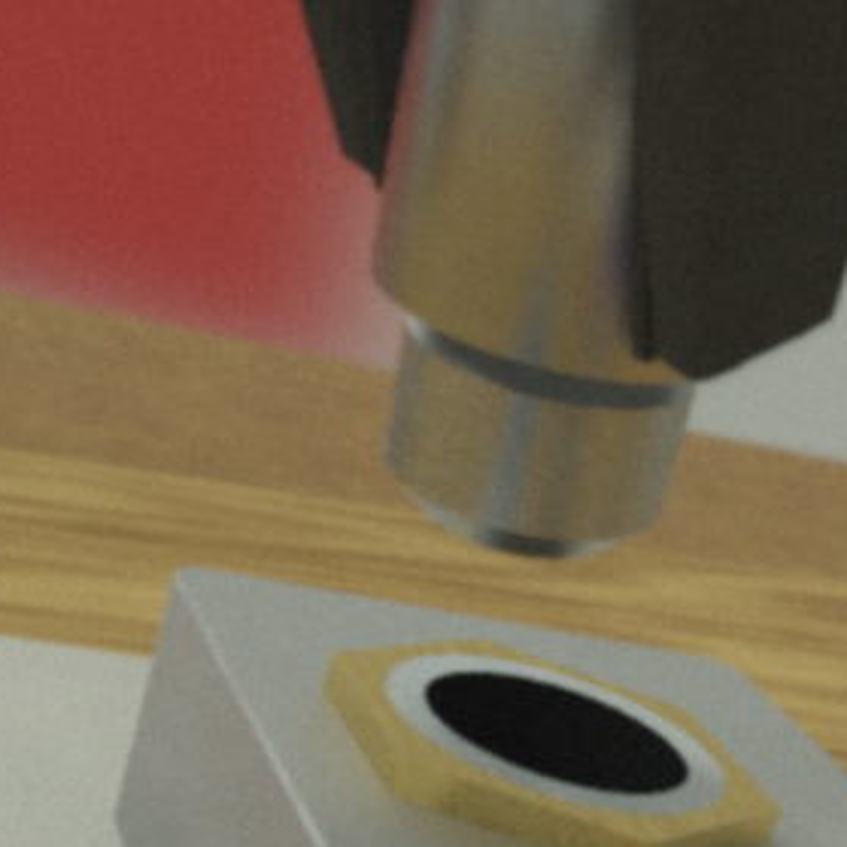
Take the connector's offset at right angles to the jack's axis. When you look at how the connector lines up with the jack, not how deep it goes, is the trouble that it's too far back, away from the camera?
No
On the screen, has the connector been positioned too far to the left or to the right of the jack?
It has been positioned too far to the left.
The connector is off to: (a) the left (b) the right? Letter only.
a
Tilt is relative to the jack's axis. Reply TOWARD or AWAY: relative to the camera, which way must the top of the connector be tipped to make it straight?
AWAY
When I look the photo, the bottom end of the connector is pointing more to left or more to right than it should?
right
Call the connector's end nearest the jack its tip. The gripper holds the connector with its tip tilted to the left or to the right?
The tip is tilted to the right.
